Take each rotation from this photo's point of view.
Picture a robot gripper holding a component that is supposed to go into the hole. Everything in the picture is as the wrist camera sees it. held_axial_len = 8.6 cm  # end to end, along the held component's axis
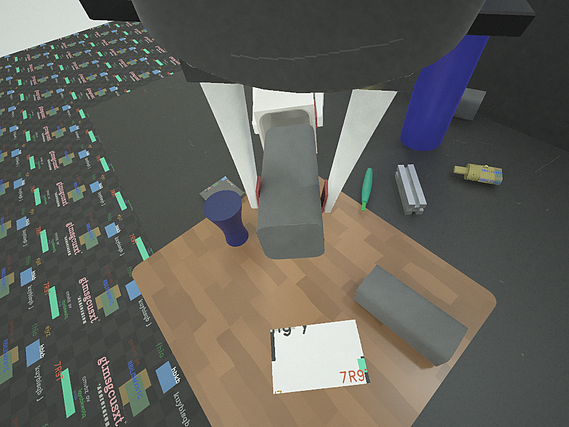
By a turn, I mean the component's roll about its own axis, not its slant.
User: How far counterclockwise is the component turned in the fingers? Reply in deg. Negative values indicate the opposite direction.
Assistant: 9
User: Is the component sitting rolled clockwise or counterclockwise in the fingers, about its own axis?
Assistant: counterclockwise
